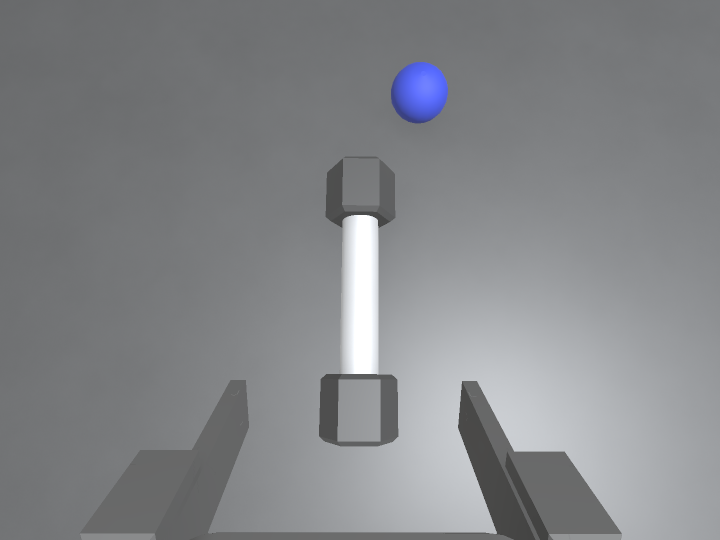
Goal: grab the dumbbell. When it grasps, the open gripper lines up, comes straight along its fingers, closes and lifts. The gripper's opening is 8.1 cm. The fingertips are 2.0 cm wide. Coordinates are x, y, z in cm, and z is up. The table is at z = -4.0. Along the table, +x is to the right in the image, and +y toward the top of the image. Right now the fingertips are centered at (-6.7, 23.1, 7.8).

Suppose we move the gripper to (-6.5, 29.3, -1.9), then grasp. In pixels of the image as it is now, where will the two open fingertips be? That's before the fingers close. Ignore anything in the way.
(295, 294) and (422, 295)

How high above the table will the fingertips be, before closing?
2.1 cm

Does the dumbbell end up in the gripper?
Yes.

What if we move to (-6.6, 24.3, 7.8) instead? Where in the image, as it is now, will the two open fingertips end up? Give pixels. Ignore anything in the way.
(253, 371) and (461, 373)

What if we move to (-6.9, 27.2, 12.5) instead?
(212, 267) and (485, 270)

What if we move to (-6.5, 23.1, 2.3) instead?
(279, 396) and (438, 397)
